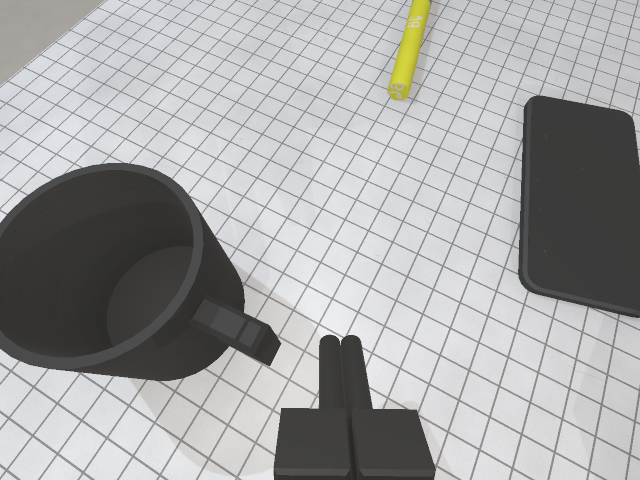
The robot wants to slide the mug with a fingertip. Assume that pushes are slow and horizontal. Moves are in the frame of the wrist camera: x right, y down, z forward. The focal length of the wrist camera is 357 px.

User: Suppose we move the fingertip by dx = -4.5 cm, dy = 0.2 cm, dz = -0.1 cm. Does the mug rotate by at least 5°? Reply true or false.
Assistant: true

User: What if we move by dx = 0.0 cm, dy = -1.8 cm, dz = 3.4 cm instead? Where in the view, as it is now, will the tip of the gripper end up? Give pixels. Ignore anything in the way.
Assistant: (336, 297)

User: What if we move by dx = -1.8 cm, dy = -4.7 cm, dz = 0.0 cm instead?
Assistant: (296, 240)
